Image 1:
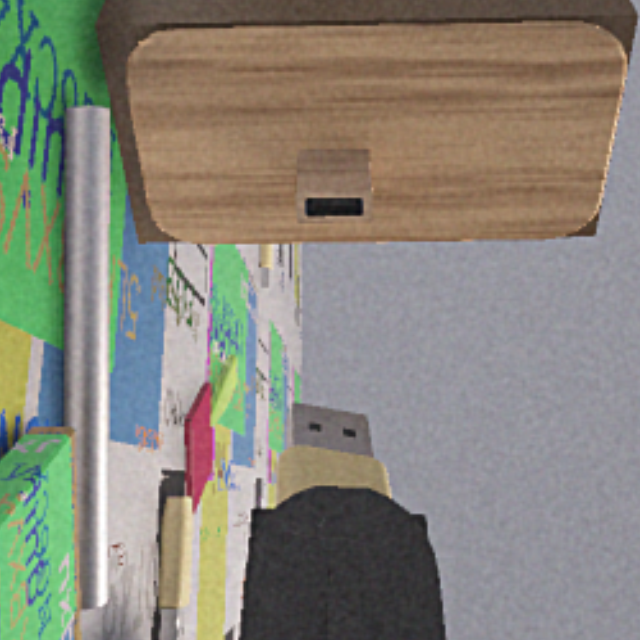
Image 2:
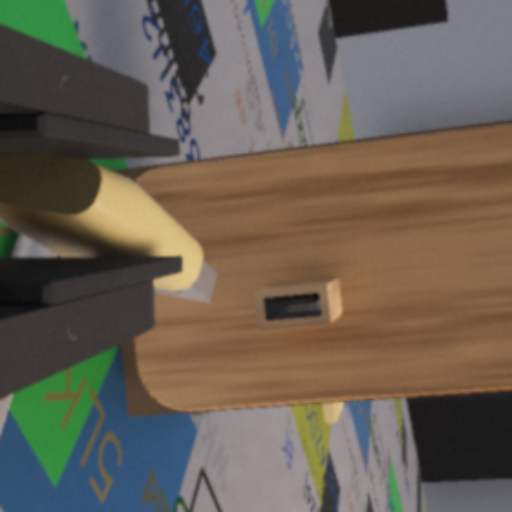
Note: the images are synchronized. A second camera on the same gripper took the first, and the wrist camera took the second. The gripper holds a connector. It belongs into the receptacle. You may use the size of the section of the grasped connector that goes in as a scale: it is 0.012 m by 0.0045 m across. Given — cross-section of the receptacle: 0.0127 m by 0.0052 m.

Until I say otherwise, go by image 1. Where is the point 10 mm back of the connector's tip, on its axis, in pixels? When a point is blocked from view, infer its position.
[330, 461]
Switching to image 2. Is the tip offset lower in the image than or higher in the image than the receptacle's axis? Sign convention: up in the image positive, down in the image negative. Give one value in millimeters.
12
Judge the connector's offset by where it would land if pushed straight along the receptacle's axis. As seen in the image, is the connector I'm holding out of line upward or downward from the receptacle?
upward
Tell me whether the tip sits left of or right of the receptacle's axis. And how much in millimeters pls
Left, 2 mm
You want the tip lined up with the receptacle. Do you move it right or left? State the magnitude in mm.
Right, 2 mm
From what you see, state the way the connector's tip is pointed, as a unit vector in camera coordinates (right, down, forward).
[0.13, 0.31, 0.94]
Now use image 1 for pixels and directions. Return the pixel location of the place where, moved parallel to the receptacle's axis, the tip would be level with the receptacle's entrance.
[328, 161]
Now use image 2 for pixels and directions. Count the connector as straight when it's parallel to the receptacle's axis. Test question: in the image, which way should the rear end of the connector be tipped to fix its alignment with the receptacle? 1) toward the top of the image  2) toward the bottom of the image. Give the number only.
2
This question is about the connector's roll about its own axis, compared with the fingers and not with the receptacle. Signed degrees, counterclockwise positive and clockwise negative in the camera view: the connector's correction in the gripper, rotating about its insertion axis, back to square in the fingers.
11°
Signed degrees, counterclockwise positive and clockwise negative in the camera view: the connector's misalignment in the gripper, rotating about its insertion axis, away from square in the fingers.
-11°
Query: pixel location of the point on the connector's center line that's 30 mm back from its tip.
[81, 211]
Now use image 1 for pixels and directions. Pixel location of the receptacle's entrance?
[334, 207]
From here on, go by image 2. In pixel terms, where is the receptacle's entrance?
[292, 306]
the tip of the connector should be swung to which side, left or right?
right
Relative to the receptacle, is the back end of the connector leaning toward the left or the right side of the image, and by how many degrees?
Toward the right side, 2 degrees
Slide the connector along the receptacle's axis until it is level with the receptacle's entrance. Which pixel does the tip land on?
[282, 250]
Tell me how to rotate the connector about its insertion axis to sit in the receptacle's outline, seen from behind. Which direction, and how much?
Counterclockwise, 16 degrees
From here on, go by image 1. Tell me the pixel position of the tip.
[326, 420]
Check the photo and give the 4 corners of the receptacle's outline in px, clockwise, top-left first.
[304, 198], [363, 197], [363, 215], [305, 216]
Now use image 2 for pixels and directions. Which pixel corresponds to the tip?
[173, 280]
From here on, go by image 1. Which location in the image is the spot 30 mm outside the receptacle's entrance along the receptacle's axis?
[333, 310]
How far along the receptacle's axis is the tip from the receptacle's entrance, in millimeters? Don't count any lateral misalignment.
64 mm
